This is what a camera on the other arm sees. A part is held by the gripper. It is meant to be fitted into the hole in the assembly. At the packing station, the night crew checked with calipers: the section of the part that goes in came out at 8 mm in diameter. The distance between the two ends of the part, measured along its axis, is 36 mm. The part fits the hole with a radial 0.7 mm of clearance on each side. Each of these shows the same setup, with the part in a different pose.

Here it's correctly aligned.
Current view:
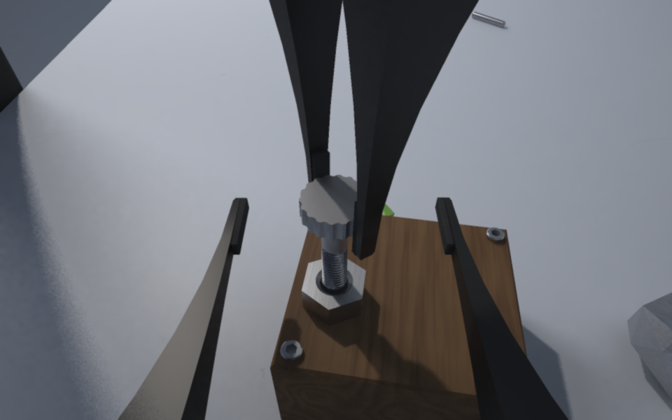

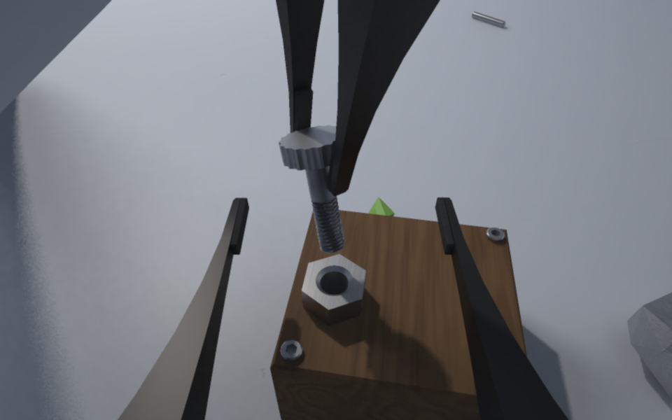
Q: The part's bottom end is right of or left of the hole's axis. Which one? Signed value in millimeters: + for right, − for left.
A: -0.7

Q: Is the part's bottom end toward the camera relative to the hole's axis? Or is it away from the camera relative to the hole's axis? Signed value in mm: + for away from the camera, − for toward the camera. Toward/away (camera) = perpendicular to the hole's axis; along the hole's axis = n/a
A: 5.3

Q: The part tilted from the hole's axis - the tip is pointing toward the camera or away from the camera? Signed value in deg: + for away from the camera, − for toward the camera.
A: -17.0
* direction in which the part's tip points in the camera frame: [0.14, 0.87, 0.47]
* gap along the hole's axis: 10.4 mm

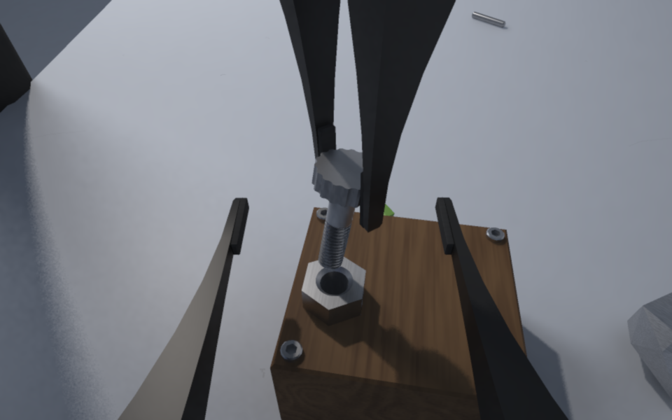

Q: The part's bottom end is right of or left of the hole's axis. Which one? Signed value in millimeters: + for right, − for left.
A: -1.4

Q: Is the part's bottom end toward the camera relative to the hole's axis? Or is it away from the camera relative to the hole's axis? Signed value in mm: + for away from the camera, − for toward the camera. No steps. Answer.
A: 3.7

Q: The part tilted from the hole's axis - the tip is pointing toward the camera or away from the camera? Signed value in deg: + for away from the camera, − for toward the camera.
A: -5.4
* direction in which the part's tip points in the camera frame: [-0.16, 0.76, 0.63]
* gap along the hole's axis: 5.2 mm

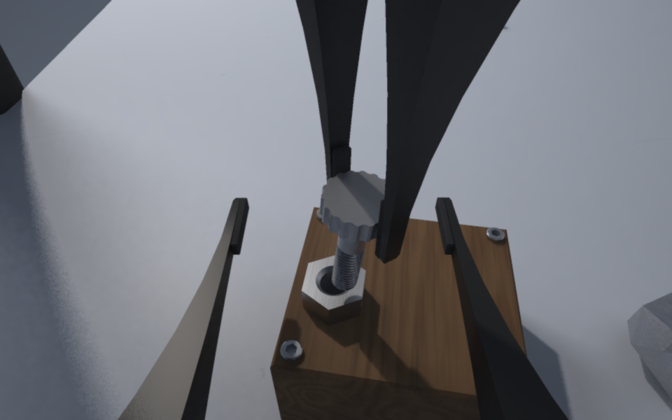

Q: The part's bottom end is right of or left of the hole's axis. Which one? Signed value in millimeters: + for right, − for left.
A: 3.2

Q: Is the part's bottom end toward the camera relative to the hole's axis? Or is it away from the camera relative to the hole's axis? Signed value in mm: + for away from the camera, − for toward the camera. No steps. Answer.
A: -4.3

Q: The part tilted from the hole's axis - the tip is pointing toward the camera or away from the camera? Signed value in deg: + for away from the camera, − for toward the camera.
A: 1.9
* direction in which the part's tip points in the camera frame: [-0.09, 0.67, 0.73]
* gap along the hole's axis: 6.2 mm

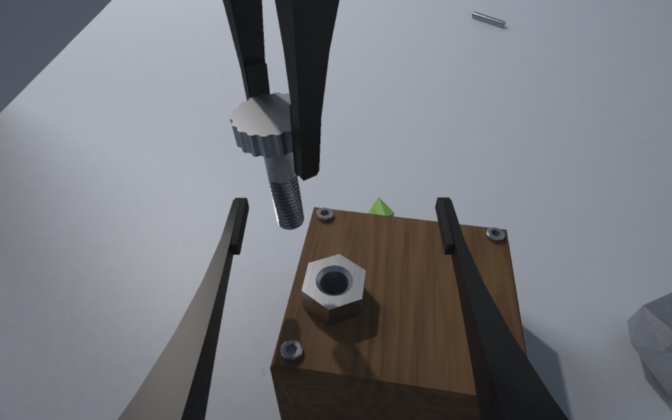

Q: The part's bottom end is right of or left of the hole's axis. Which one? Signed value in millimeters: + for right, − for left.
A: -12.5

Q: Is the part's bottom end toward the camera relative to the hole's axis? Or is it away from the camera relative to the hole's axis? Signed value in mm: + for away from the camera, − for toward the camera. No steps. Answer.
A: 5.8

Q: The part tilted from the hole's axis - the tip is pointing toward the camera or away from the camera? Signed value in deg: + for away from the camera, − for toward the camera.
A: -1.1
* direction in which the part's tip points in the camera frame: [0.06, 0.71, 0.70]
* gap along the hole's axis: 22.5 mm

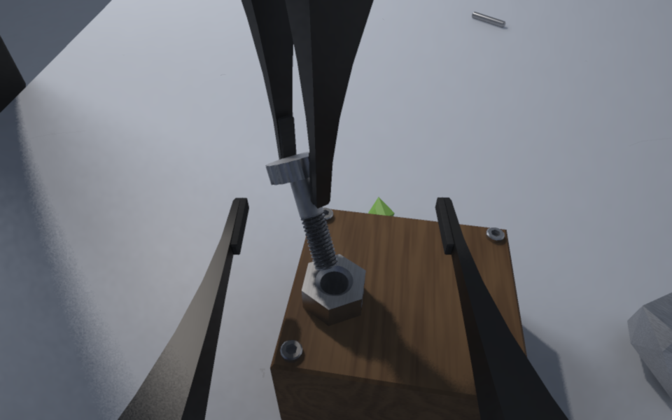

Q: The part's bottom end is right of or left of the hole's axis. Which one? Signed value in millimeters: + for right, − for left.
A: -2.5

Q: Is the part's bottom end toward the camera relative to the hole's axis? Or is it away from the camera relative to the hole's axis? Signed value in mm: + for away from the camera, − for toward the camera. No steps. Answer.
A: 3.8

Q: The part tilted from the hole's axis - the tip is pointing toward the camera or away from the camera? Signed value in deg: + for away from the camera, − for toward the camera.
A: -31.8
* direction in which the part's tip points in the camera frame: [0.26, 0.94, 0.23]
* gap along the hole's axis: 2.7 mm

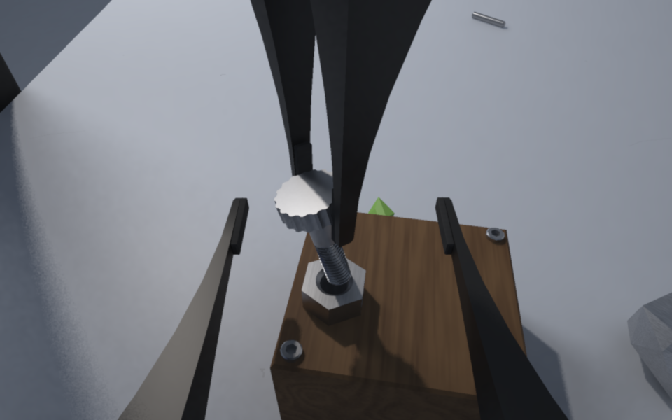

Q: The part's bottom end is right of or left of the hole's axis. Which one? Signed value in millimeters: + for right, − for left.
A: 1.6

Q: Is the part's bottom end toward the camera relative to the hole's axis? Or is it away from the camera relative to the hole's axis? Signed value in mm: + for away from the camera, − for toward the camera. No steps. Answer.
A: 1.0

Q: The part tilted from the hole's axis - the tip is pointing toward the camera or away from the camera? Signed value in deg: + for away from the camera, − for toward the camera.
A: -2.7
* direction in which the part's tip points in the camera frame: [0.23, 0.72, 0.66]
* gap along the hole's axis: 1.1 mm

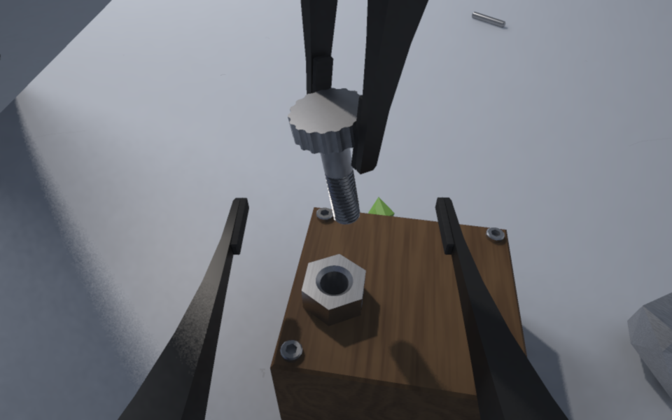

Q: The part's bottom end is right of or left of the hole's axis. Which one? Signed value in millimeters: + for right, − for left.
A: 3.4

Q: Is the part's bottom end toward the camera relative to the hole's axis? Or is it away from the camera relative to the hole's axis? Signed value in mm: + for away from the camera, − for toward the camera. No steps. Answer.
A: 6.4

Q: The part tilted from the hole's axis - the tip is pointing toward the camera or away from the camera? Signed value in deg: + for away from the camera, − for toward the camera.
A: 0.5
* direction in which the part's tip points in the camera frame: [0.14, 0.69, 0.71]
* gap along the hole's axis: 23.5 mm
